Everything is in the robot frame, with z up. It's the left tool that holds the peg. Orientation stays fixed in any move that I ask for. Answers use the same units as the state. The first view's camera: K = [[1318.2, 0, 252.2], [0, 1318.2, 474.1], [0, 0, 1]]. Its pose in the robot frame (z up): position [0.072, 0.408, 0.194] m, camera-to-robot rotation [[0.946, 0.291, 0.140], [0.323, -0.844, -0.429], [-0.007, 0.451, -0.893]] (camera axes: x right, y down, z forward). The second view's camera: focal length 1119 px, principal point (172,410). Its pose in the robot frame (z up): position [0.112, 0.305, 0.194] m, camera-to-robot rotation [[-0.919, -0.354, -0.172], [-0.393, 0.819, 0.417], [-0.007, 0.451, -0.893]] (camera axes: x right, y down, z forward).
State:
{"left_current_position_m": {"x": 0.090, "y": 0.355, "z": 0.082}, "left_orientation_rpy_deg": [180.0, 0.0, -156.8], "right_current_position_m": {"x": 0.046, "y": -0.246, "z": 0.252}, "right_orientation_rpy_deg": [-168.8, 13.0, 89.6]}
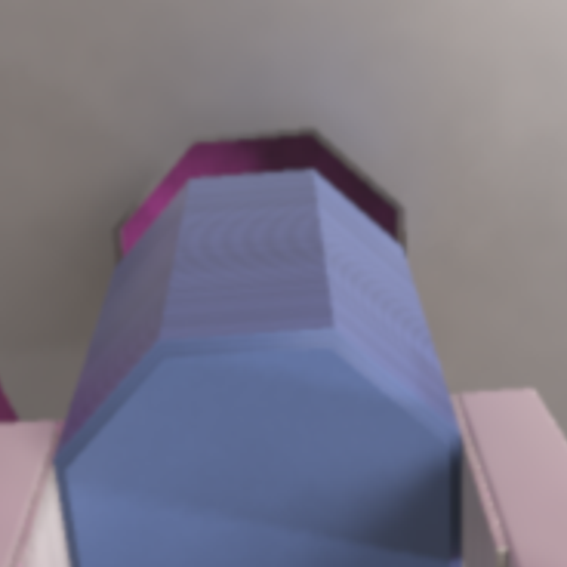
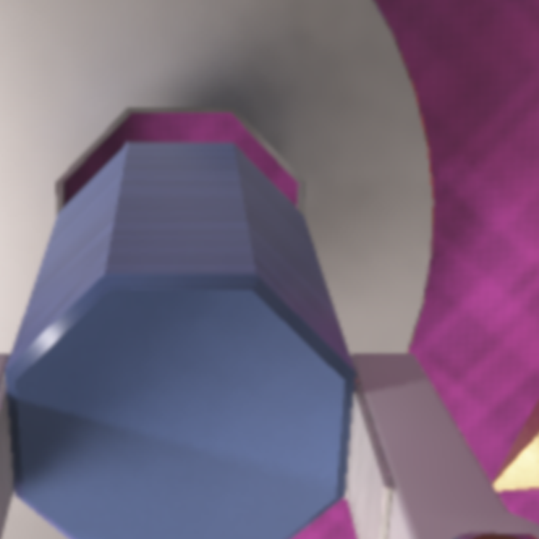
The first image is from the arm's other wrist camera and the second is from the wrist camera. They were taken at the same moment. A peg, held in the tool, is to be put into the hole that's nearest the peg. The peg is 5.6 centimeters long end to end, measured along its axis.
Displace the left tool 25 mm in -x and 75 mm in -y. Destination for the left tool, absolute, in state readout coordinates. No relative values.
{"x": 0.065, "y": 0.280, "z": 0.082}

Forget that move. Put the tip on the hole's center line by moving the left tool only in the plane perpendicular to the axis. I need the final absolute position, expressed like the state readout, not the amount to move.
{"x": 0.090, "y": 0.355, "z": 0.082}
